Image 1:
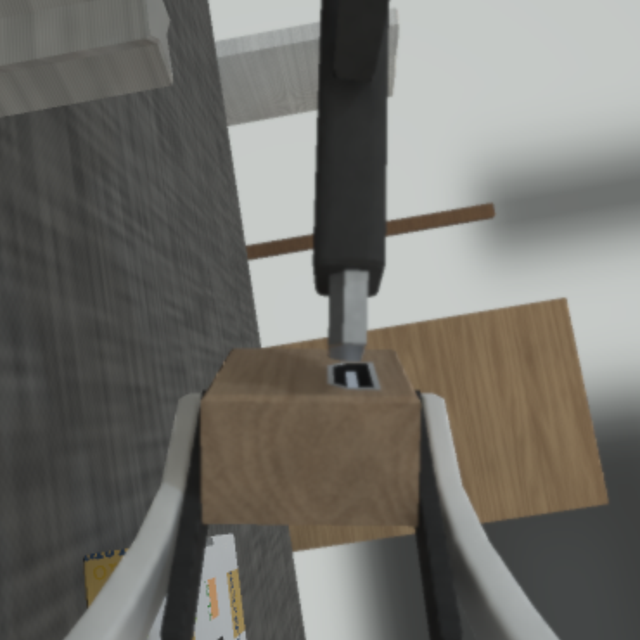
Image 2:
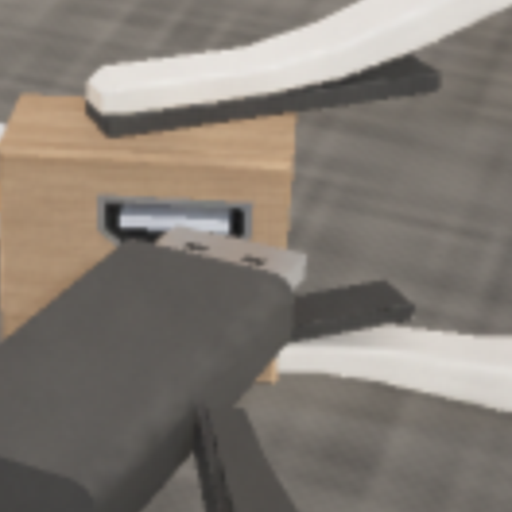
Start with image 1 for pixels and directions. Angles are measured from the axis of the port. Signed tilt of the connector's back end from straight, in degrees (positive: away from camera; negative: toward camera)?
+19.6°

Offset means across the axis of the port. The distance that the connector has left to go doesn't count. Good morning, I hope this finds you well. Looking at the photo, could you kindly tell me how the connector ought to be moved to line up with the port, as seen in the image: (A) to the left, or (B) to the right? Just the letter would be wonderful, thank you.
B

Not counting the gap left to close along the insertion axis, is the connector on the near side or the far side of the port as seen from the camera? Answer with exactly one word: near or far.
near

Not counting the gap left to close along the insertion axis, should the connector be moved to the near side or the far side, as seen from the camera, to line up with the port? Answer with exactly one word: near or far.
far

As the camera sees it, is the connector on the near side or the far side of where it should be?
the near side
